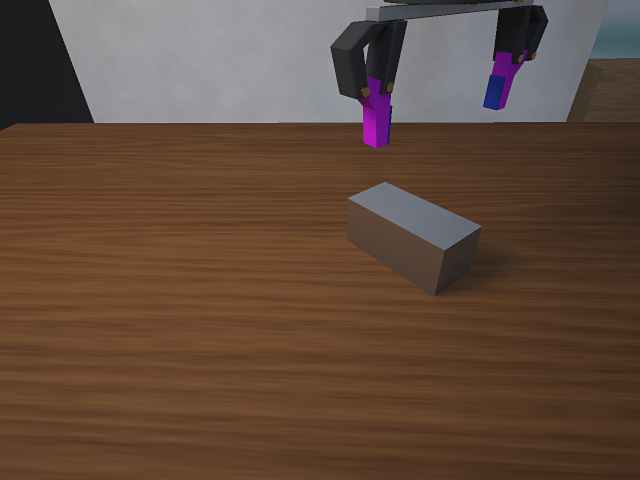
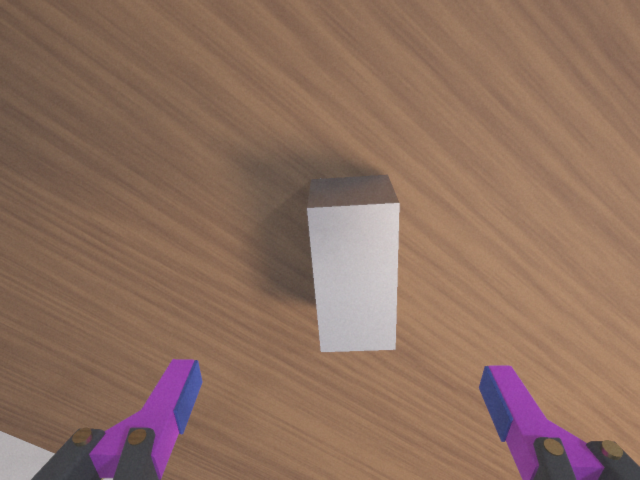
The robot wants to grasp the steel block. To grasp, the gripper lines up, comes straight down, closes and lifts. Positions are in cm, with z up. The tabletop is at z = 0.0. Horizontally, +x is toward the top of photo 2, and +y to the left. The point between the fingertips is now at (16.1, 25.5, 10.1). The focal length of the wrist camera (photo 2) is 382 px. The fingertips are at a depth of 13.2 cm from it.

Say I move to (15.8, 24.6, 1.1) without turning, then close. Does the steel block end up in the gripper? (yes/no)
yes

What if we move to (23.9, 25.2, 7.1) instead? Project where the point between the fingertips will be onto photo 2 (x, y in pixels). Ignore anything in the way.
(355, 125)

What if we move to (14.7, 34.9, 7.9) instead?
(113, 352)

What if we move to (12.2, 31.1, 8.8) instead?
(206, 411)

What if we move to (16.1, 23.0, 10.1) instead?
(413, 373)
